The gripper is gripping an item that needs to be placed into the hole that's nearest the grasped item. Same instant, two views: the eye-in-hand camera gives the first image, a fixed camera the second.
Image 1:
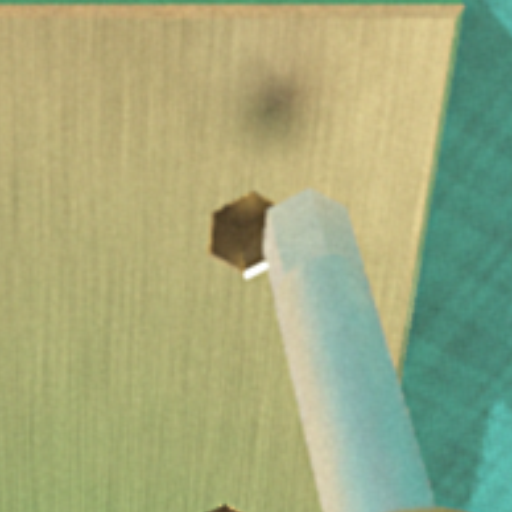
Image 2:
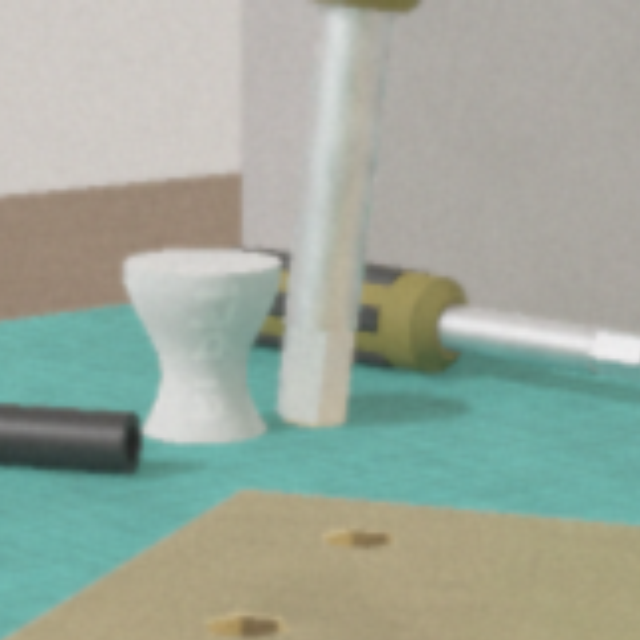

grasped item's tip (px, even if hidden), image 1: (303, 225)
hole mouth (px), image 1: (249, 234)
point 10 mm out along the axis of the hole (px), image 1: (258, 290)
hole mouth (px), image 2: (360, 537)
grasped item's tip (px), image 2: (309, 420)
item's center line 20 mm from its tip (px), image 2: (331, 228)
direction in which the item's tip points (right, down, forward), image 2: [-0.11, 0.91, 0.40]
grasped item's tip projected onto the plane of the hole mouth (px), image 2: (308, 525)
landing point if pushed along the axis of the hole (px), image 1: (290, 162)
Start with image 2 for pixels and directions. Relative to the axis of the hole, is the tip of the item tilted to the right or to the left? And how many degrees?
6.1° left
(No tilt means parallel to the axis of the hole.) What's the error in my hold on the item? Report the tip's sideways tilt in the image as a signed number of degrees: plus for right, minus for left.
-6.1°
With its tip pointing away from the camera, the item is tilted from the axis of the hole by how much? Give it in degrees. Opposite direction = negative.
-1.4
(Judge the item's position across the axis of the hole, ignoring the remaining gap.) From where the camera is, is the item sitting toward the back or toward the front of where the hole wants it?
back
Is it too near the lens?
No
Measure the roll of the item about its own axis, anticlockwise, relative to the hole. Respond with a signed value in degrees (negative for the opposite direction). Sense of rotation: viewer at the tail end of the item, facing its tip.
0.0
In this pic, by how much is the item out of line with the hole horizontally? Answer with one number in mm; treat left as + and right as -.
+5.6 mm
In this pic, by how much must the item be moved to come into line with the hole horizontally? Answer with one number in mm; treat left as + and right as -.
-5.6 mm
